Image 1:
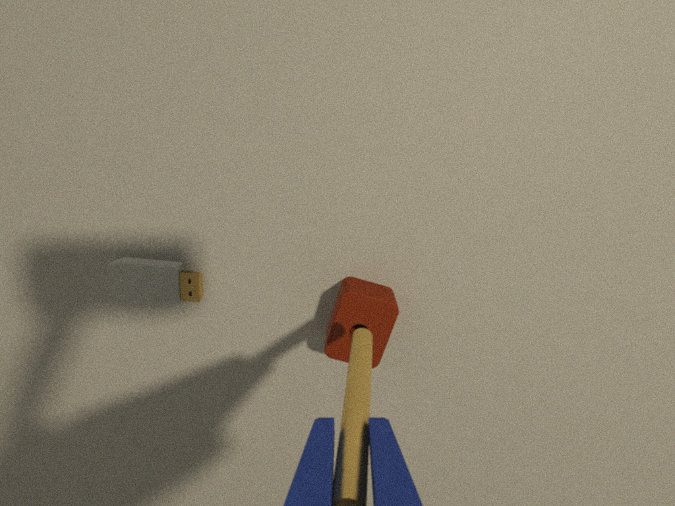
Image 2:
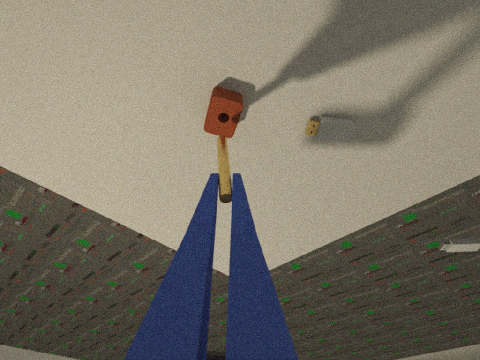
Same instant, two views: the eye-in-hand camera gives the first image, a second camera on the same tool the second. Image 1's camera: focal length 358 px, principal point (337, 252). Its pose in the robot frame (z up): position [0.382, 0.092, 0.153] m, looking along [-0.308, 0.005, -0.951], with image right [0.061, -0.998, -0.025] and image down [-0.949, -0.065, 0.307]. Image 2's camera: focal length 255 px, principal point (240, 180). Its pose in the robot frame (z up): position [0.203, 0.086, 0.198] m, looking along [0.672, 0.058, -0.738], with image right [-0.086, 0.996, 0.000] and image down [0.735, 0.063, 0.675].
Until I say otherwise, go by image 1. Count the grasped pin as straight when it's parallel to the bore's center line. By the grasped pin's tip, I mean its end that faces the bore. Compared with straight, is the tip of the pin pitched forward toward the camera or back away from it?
The tip is pitched forward toward the camera.

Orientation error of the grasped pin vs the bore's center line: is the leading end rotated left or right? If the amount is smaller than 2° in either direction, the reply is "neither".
right

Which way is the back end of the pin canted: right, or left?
It's canted left.

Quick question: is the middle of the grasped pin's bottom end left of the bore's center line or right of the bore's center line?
right

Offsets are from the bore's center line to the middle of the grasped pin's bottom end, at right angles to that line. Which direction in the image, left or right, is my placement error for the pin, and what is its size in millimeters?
Right, 1.2 mm

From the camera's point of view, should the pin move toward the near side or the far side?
Toward the far side.

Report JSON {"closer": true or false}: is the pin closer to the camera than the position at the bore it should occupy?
{"closer": true}
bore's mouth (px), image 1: (359, 333)
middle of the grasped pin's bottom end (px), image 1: (362, 336)
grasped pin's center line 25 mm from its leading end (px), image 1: (358, 383)
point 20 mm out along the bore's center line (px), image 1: (360, 360)
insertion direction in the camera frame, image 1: [0.02, -0.31, 0.95]
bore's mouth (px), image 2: (223, 117)
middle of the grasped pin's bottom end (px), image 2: (222, 140)
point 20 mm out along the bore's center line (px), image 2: (222, 131)
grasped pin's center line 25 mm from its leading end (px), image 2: (223, 159)
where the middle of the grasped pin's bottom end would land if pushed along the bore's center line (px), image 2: (223, 127)
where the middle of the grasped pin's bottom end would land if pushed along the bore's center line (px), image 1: (360, 314)

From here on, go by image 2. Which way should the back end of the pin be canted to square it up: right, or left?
It should be canted left.

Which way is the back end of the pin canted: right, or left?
It's canted right.
